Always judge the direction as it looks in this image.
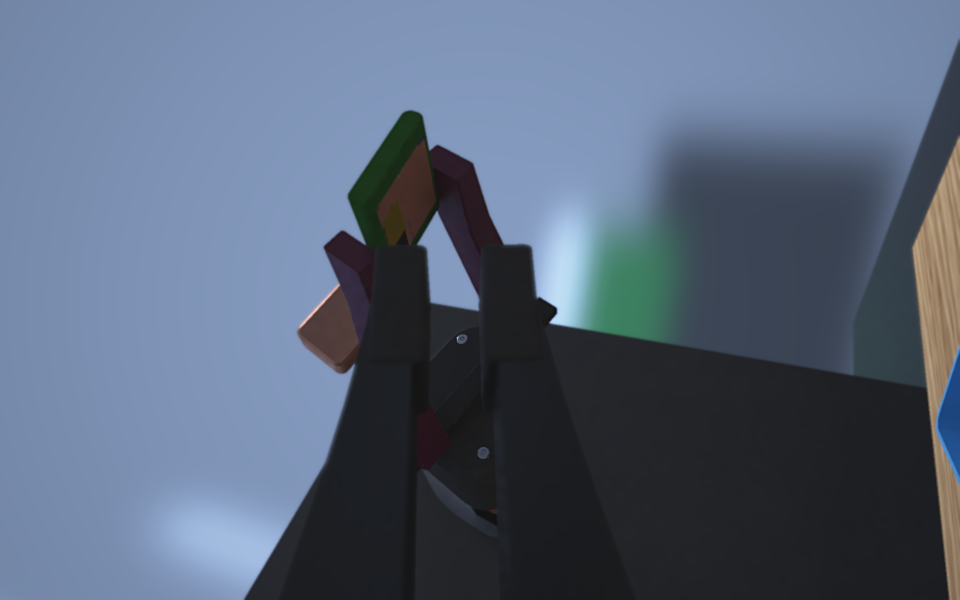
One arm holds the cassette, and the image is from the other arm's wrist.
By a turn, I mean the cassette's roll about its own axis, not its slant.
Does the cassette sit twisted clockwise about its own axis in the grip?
No
